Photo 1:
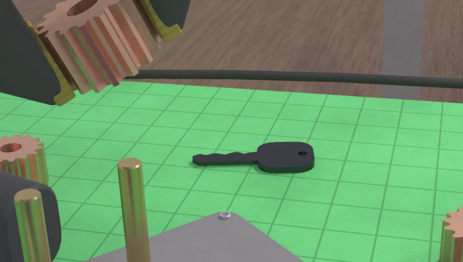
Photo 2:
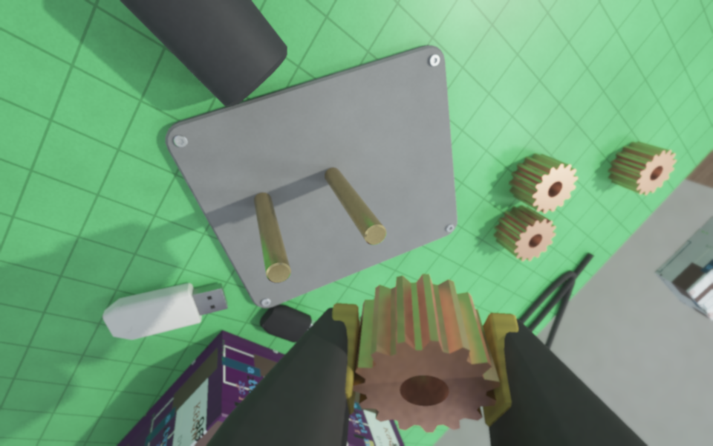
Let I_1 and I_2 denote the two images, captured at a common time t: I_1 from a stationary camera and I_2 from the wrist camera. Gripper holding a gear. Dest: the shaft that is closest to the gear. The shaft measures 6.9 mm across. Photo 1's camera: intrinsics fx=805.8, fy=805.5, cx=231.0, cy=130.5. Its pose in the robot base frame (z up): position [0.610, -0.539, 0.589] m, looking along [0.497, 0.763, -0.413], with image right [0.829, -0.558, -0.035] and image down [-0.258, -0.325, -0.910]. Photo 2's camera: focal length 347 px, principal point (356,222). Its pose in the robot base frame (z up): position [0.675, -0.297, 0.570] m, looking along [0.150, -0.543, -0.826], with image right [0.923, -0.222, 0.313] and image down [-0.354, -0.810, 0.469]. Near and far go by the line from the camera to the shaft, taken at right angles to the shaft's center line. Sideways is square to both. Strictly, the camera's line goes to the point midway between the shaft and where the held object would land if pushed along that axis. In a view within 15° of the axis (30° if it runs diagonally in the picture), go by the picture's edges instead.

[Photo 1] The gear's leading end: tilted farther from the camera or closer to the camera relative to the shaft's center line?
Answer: farther
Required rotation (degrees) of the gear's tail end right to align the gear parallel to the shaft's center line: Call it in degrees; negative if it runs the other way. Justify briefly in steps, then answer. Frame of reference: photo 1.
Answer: Leading end at (116,63)
10 mm back along its center line: (97,30)
If it were straight, that would be at (112,25)
The difference has a component of 15.8 px left
At about 4.04 px/mm, that's 15.8 / 4.04 = 3.9 mm
Its tail end leans asin(3.9 / 10) = 23° that way, so its leading end points right
So: 23
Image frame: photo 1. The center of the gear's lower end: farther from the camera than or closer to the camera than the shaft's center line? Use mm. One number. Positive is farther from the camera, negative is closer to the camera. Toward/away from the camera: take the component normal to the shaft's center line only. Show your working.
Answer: Photo 1: leading end at (116,63), shaft at (129,162)
Photo 2: leading end at (418,319), shaft at (376,235)
Let g be the gap along the axis, d the offset away from photo 1's camera, and s the offset to the right in photo 1
s ≈ -0.8 mm
In photo 1 it looks 25.6 mm out along the axis: 0.9 g + 0.44 d = 25.6
In photo 2 it looks 20.6 mm out along the axis: 0.61 g - 0.58 d + 0.54 s = 20.6
Solving: g = 30.5 mm, d = -4.2 mm
So: -4.2
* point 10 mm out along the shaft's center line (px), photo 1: (126,129)
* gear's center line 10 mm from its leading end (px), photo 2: (421,357)
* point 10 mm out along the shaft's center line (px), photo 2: (389,254)
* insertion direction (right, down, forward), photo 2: [-0.31, -0.47, 0.83]
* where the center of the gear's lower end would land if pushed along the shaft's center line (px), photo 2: (370,247)
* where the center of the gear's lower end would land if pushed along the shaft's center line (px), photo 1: (126,169)
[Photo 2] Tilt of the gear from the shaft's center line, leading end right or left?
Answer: right
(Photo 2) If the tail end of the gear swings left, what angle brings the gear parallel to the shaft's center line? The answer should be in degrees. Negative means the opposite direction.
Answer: -20
